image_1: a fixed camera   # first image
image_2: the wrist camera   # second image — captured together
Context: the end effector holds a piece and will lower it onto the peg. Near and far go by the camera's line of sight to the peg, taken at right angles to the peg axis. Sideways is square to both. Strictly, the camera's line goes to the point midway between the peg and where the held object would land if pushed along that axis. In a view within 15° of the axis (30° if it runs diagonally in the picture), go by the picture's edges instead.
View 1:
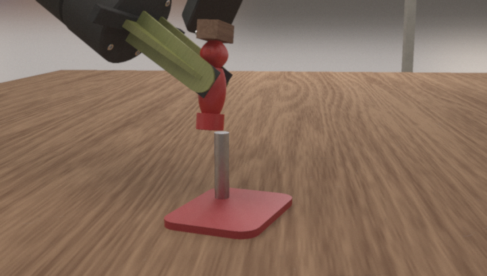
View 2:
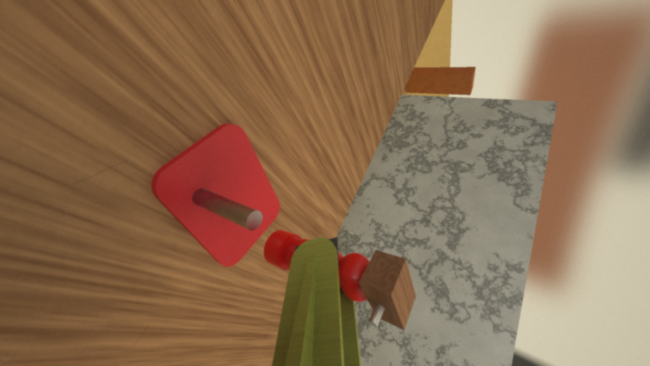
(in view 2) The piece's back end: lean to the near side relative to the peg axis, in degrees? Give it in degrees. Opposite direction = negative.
8

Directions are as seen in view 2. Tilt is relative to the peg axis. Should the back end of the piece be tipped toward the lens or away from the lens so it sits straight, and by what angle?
Away from the lens, 8°

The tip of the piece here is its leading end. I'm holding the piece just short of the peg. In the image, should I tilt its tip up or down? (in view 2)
Up

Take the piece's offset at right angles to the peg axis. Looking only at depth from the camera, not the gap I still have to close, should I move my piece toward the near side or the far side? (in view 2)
Toward the near side.

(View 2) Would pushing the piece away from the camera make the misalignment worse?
Yes
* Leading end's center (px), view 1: (209, 129)
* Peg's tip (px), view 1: (221, 132)
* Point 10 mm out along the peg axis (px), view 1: (221, 118)
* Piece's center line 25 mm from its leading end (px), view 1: (212, 91)
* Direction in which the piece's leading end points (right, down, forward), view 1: [-0.06, 1.00, 0.05]
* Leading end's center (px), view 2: (277, 246)
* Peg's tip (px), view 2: (254, 220)
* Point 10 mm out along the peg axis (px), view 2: (269, 226)
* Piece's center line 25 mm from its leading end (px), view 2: (312, 260)
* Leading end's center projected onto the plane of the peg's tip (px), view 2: (270, 243)
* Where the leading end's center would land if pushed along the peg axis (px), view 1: (209, 137)

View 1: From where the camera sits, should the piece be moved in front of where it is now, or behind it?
behind

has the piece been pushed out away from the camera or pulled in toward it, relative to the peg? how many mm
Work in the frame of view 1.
pulled in toward the camera, 19.0 mm
